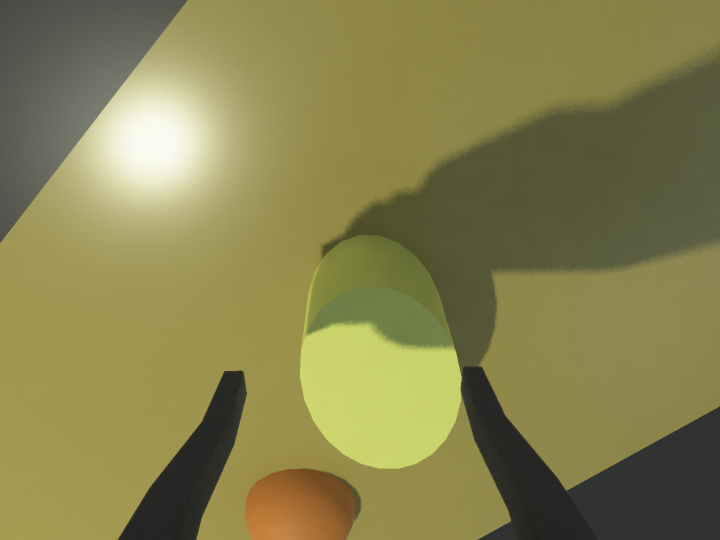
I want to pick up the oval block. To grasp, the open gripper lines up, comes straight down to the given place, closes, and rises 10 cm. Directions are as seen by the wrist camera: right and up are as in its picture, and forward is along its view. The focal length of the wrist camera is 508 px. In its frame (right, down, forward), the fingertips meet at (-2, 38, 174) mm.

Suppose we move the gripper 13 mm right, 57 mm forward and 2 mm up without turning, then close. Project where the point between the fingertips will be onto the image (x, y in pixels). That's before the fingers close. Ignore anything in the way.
(384, 349)

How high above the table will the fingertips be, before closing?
15 mm

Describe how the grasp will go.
It's held firmly, and lifts cleanly.
